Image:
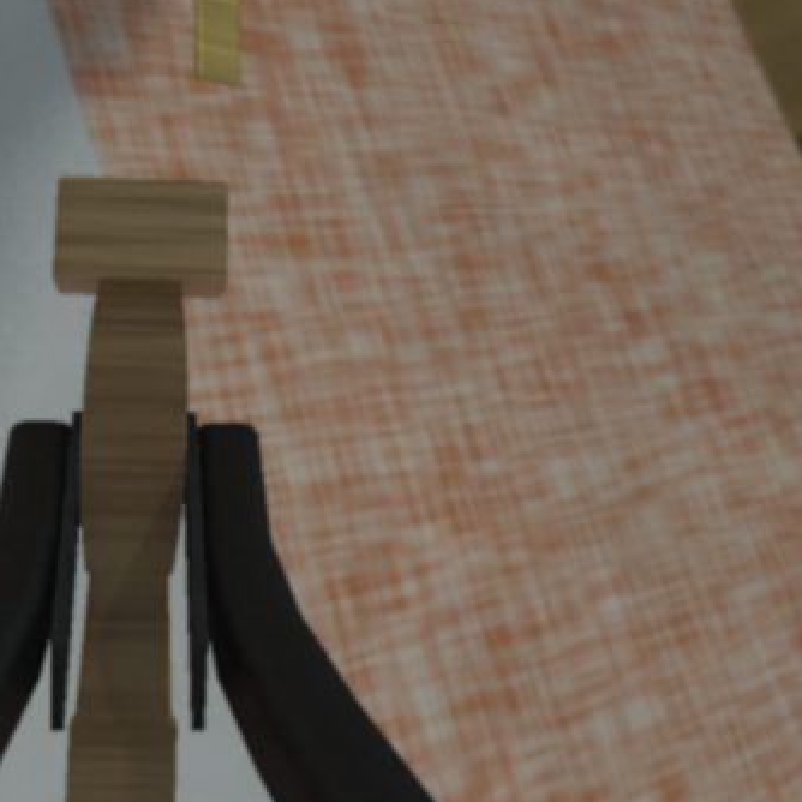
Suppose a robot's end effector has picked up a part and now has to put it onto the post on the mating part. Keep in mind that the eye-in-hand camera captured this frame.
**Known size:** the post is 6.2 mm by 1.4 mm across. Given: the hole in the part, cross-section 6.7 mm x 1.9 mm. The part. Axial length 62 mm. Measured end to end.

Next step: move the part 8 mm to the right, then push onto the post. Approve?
Not yet. Twist the part 34° clockwise, as seen from its back end. Then make that move, and push it straight on.
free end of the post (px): (217, 82)
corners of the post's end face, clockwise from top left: (192, 79), (199, 76), (242, 85), (235, 88)
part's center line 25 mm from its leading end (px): (134, 429)
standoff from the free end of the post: 12 mm
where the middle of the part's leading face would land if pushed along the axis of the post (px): (144, 82)
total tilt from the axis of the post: 2°
